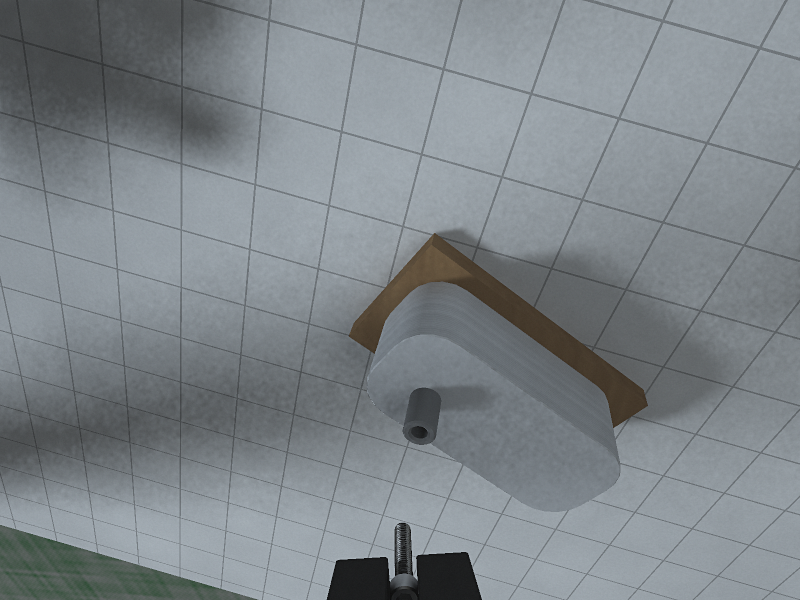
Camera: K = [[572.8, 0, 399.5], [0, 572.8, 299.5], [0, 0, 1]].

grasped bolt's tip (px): (402, 529)
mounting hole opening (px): (419, 434)
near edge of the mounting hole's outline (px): (420, 428)
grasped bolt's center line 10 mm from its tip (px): (403, 568)
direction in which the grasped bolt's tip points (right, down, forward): [-0.01, -0.26, 0.97]
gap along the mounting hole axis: 22.9 mm
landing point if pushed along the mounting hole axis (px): (419, 435)

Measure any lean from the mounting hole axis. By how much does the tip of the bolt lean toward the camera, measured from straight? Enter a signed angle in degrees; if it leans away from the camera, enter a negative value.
-20°

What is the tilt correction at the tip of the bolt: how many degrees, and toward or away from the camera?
20° toward the camera

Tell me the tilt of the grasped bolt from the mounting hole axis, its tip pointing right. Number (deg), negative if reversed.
-8

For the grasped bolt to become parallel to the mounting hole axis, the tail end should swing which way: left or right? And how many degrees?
8° left

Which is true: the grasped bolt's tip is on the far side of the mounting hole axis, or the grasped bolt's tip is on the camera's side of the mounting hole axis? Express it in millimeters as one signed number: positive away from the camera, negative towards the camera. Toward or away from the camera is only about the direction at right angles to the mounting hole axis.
0.5
